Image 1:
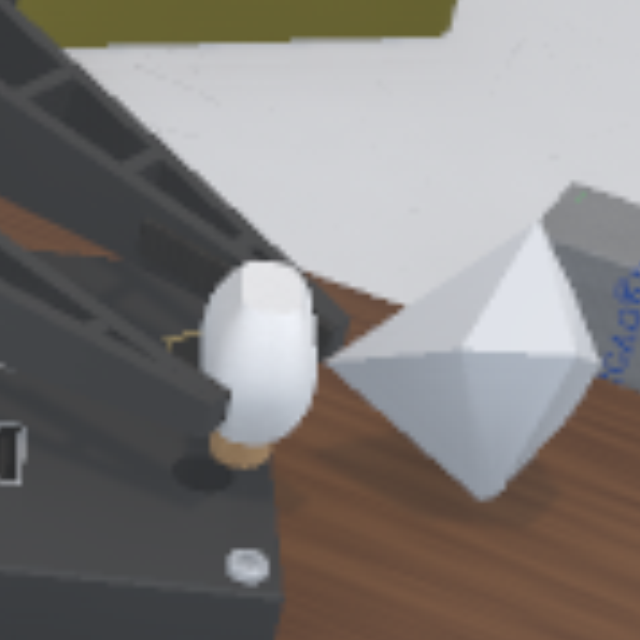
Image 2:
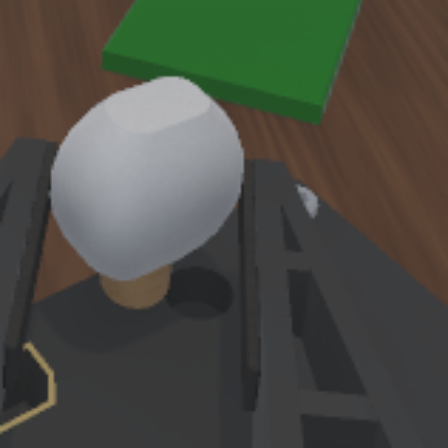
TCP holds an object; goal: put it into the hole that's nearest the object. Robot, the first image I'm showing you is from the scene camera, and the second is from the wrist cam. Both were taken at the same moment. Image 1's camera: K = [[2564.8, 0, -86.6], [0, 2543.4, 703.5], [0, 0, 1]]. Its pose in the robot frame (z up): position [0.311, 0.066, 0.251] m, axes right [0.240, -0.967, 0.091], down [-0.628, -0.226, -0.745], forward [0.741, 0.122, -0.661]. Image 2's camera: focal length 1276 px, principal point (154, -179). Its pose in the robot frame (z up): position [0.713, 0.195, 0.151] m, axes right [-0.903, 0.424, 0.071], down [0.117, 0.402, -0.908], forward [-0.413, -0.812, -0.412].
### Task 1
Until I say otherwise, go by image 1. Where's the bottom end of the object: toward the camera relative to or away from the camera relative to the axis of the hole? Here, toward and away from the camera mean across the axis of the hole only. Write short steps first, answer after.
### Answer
Image 1: tip at (239, 450), hole at (203, 473)
Image 2: tip at (134, 283), hole at (198, 292)
Let g be the gap along the axis, d the offset away from image 1's camera, and s the offset to the right in image 1
s ≈ 4.8 mm
In image 1 it looks 4.7 mm out along the axis: 0.82 g + 0.58 d = 4.7
In image 2 it looks 0.0 mm out along the axis: 0.72 g - 0.39 d + 0.58 s = 0.0
Solving: g = 0.3 mm, d = 7.7 mm
So: Away
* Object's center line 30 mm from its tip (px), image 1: (270, 292)
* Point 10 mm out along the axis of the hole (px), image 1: (213, 421)
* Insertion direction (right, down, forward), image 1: [-0.09, 0.75, 0.66]
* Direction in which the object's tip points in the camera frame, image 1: [-0.07, 0.73, 0.68]
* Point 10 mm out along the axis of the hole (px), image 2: (204, 237)
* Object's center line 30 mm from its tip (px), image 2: (157, 109)
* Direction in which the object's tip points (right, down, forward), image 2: [-0.10, 0.91, 0.41]
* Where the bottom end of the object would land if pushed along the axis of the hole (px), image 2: (134, 285)
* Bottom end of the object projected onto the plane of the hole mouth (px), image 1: (238, 451)
